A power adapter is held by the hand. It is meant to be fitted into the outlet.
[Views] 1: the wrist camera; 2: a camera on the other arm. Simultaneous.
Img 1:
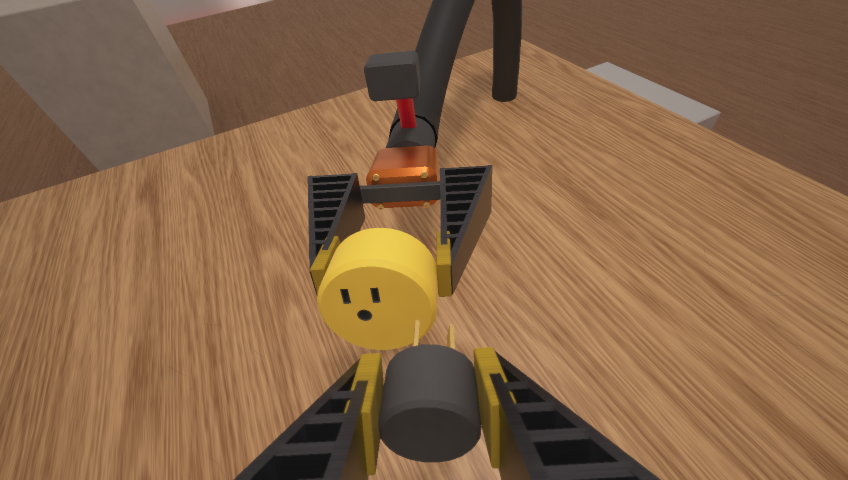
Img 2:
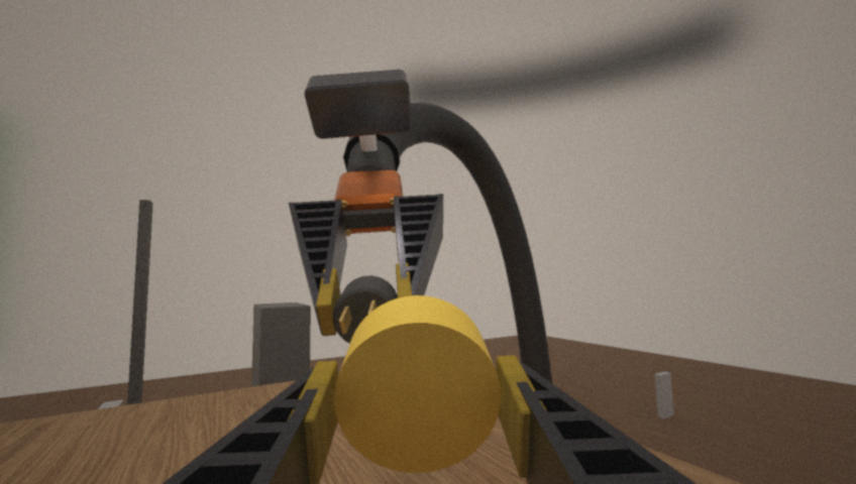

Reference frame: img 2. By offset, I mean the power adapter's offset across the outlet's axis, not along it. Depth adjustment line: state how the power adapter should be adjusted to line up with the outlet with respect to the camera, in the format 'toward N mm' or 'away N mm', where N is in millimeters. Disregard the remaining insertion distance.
toward 6 mm

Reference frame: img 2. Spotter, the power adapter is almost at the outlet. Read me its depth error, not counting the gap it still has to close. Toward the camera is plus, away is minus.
-6 mm

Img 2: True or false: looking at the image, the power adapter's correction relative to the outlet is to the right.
True
